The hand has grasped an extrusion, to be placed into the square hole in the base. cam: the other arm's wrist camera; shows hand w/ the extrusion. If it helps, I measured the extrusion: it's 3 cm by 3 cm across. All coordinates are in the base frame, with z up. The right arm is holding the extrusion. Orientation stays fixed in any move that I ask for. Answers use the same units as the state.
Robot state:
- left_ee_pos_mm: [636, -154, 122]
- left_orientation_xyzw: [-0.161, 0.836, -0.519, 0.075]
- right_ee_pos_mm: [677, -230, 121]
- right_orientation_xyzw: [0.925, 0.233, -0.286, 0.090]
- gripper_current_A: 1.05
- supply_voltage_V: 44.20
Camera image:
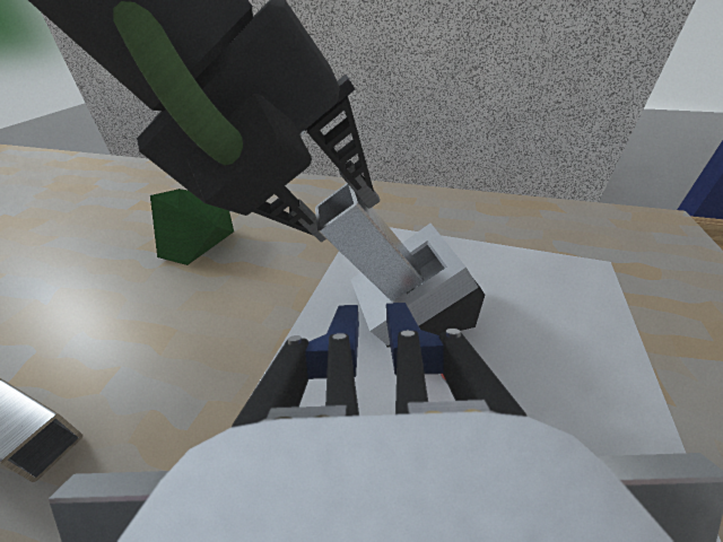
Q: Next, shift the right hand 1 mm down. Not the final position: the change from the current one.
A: [0, 0, -1]
